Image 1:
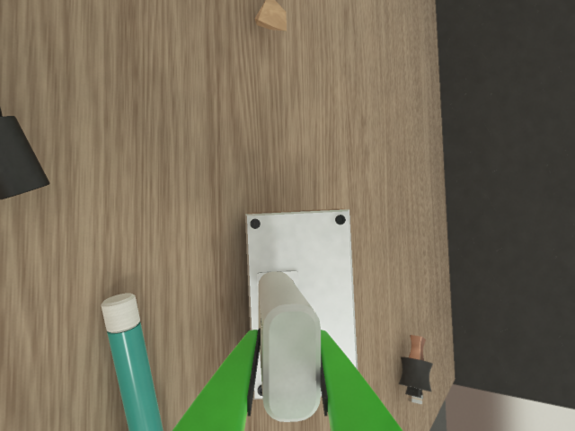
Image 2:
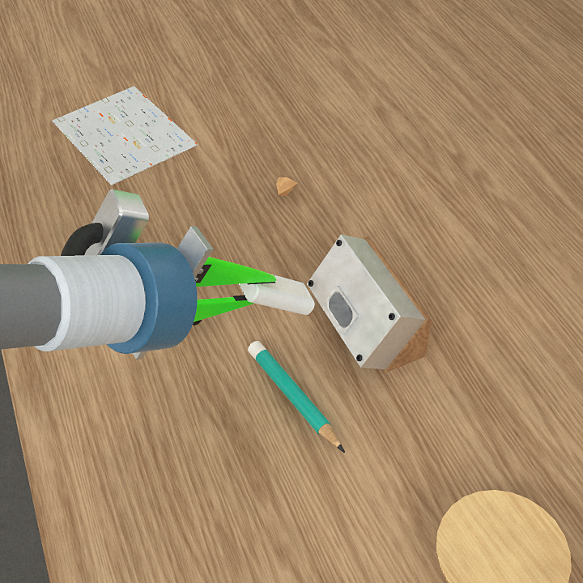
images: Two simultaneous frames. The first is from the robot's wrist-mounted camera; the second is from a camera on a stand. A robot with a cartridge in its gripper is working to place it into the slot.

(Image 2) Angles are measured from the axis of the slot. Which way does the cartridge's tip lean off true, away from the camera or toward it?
Away
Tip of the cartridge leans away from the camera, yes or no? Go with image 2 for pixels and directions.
Yes
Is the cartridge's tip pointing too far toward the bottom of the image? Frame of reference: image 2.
Yes
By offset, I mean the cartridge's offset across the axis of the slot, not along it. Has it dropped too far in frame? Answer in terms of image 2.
No
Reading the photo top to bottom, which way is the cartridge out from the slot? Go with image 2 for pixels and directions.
Toward the top
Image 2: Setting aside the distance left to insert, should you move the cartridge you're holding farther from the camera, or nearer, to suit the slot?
Nearer
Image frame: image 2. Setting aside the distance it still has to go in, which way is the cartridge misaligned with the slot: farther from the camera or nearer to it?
Farther
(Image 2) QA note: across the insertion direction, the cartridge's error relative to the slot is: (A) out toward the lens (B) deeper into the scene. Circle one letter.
B
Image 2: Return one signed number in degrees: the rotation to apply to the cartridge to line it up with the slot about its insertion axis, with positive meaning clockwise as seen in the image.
-3
